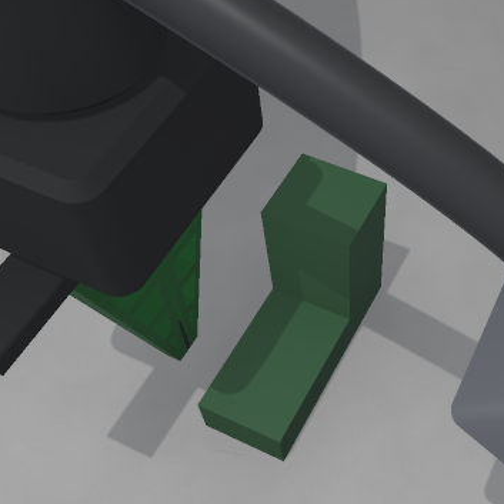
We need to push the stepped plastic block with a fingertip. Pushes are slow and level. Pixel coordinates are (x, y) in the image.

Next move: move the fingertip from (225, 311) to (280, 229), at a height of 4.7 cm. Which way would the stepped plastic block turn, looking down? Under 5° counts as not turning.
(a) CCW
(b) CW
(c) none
b

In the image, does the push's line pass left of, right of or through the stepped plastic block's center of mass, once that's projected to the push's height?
Left of it

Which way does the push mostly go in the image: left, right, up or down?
up
